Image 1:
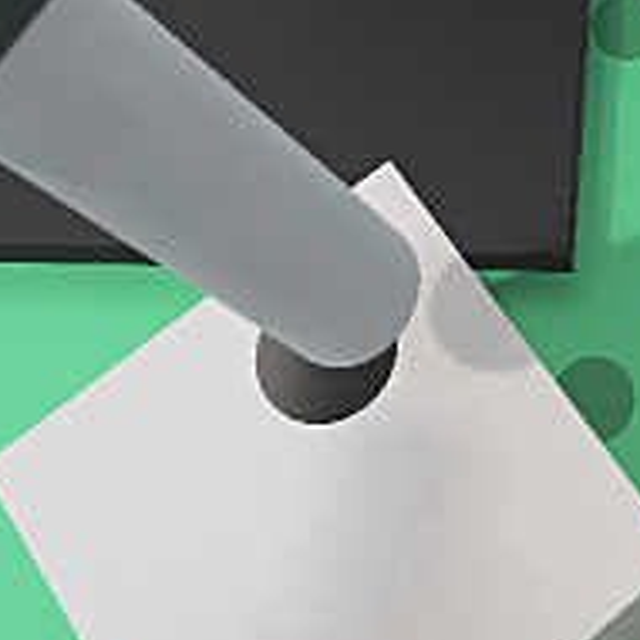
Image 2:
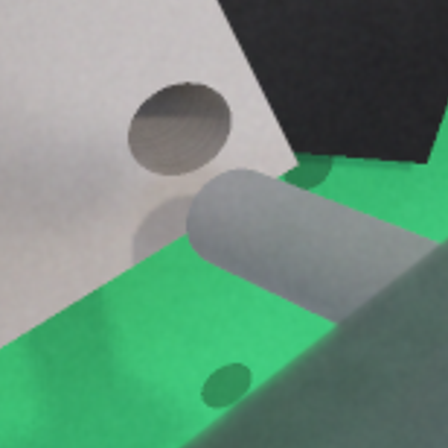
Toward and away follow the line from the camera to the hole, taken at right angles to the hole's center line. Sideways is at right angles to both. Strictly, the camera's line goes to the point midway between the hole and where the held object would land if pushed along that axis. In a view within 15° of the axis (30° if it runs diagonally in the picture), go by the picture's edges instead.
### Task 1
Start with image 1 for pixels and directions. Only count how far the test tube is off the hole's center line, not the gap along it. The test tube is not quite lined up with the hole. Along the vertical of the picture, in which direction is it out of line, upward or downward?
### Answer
Upward
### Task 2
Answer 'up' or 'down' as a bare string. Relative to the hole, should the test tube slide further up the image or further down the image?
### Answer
down
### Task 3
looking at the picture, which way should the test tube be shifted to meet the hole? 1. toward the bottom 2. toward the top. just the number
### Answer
1
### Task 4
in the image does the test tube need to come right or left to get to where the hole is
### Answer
left
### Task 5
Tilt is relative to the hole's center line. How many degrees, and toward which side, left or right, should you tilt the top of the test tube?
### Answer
12 degrees, right
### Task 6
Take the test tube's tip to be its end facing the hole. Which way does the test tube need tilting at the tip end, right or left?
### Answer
Left
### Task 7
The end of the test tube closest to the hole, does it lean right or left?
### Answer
It leans right.
